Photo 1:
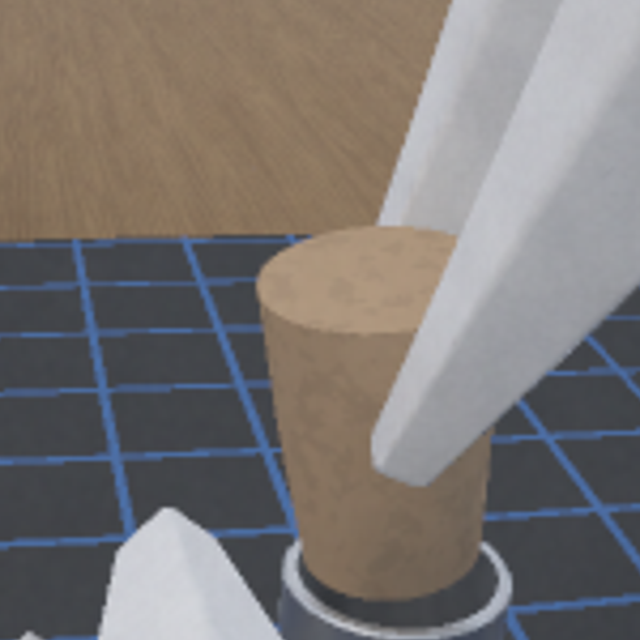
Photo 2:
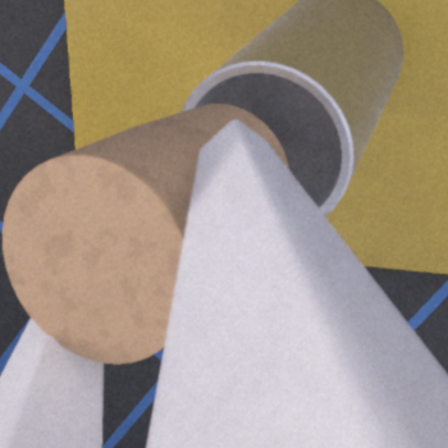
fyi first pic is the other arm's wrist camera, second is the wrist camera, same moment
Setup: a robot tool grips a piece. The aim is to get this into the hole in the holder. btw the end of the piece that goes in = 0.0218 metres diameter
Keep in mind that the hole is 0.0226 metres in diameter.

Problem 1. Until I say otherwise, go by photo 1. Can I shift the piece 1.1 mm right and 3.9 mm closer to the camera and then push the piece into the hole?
No. That move goes the wrong way. Swing the piece's tail end 7° right and 6° farther from the camera, pivoting on its leading end. Move the piece 1.1 mm right and 3.9 mm farther from the camera. Then slide it straight in.
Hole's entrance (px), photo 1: (398, 570)
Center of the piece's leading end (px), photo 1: (391, 543)
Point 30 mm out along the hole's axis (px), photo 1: (425, 322)
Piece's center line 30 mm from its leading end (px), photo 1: (378, 292)
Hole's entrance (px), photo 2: (262, 151)
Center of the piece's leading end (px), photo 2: (224, 172)
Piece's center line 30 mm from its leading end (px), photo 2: (102, 255)
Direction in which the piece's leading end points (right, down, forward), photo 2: [0.38, -0.20, 0.90]
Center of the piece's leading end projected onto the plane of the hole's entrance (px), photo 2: (236, 158)
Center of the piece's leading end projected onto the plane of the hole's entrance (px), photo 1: (386, 588)
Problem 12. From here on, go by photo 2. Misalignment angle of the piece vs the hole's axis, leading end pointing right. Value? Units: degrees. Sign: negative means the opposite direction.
9
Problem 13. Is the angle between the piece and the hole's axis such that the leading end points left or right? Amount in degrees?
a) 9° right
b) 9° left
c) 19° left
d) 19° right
a
